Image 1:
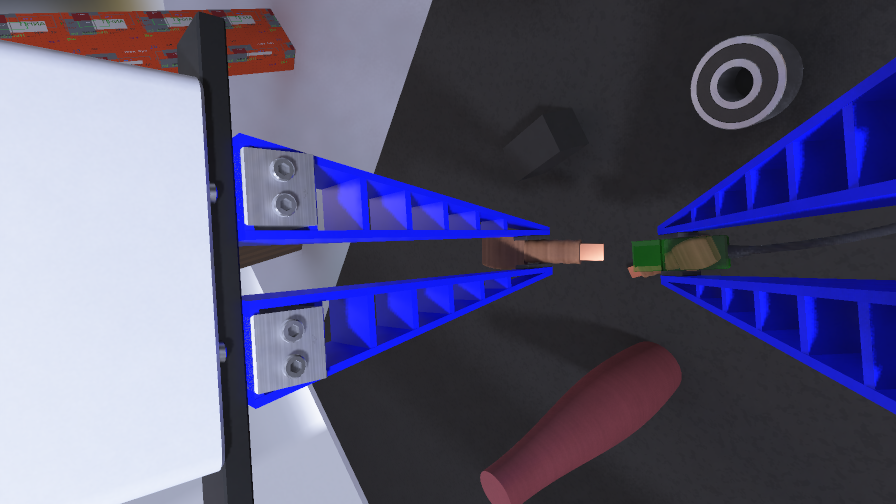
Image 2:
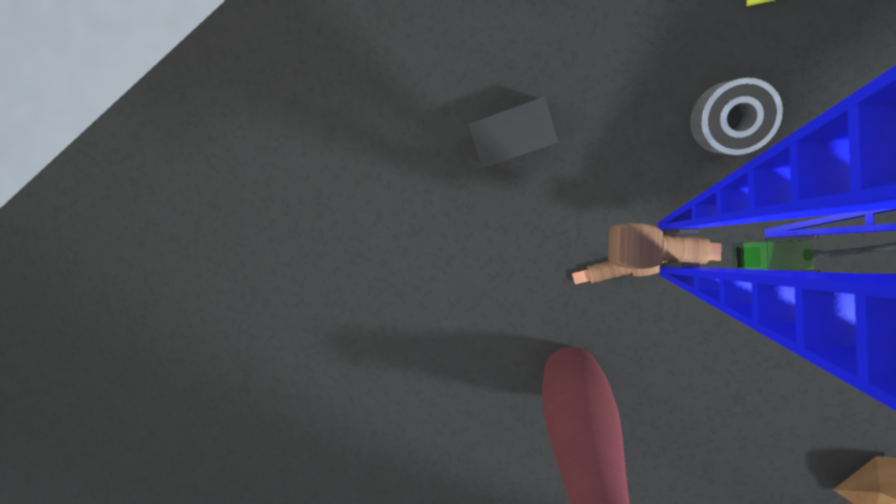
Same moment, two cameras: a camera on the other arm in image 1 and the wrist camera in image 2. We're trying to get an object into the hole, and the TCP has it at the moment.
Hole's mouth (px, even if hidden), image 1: [635, 256]
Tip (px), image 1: [603, 252]
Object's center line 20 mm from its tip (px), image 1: [552, 251]
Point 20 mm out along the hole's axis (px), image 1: [584, 259]
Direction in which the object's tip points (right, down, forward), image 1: [0.90, 0.01, -0.44]
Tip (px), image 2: [719, 252]
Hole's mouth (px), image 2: [738, 257]
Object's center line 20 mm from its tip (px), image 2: [680, 249]
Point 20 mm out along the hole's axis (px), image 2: [691, 259]
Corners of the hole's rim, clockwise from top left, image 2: [735, 247], [739, 247], [740, 267], [736, 267]
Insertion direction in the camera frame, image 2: [0.99, -0.03, 0.15]
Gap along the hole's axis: 11 mm
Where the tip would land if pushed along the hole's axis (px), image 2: [745, 251]
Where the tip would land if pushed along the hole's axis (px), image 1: [631, 250]
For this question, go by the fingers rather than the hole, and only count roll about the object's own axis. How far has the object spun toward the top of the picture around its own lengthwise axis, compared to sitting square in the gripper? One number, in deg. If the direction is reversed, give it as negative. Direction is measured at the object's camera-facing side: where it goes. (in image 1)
0
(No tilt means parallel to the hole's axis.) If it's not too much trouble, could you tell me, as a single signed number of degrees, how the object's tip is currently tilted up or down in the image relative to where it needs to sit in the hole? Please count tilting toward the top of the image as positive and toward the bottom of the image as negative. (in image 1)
-4°
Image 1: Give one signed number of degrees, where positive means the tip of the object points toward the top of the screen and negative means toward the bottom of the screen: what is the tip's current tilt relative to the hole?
-4
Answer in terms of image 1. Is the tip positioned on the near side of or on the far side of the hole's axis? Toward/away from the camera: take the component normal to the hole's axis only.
Near side
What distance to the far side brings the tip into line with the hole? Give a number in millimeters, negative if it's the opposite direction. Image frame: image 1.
4
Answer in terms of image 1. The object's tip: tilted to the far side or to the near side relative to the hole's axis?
Far side
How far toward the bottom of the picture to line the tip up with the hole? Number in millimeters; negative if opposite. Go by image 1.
2
